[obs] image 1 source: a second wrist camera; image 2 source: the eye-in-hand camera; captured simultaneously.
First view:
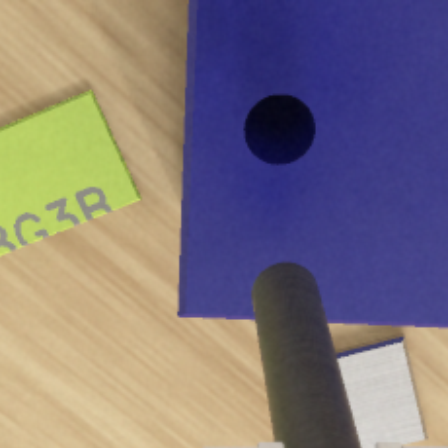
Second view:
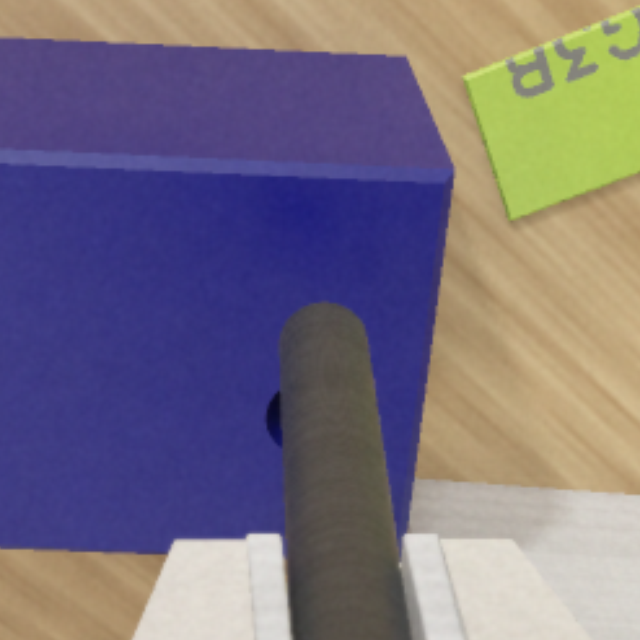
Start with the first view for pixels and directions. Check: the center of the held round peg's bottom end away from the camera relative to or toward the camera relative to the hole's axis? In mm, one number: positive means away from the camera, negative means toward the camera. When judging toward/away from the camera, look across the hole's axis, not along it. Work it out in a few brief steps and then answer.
The first view: leading end at (284, 293), hole at (279, 130)
The second view: leading end at (323, 343), hole at (308, 417)
Let g be the gap along the axis, d the offset away from the first view's camera, and s the offset to the right in the first view
s ≈ -2.0 mm
In the first view it looks 16.9 mm out along the axis: 0.29 g + 0.96 d + 0.02 s = 16.9
In the second view it looks -5.8 mm out along the axis: 0.45 g - 0.89 d = -5.8
Solving: g = 13.8 mm, d = 13.5 mm
Answer: 13.5
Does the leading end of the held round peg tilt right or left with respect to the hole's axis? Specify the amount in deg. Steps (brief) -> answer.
Leading end at (284, 293)
30 mm back along its center line: (314, 432)
If it were straight, that would be at (302, 431)
The difference has a component of 11.8 px right
At about 11.41 px/mm, that's 11.8 / 11.41 = 1.0 mm
Its back end leans asin(1.0 / 30) = 2° that way, so its leading end points left
Answer: 2 degrees left
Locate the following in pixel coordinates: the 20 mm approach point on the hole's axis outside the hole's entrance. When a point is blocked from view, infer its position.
(289, 190)
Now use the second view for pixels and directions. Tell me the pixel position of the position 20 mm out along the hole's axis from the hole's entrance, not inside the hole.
(324, 525)
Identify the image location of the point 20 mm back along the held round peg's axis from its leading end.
(333, 458)
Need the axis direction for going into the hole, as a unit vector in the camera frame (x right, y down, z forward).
[0.00, -0.52, 0.85]
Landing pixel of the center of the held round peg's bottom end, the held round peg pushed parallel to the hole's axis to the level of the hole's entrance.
(311, 279)
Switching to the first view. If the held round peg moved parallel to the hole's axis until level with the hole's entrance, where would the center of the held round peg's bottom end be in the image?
(278, 245)
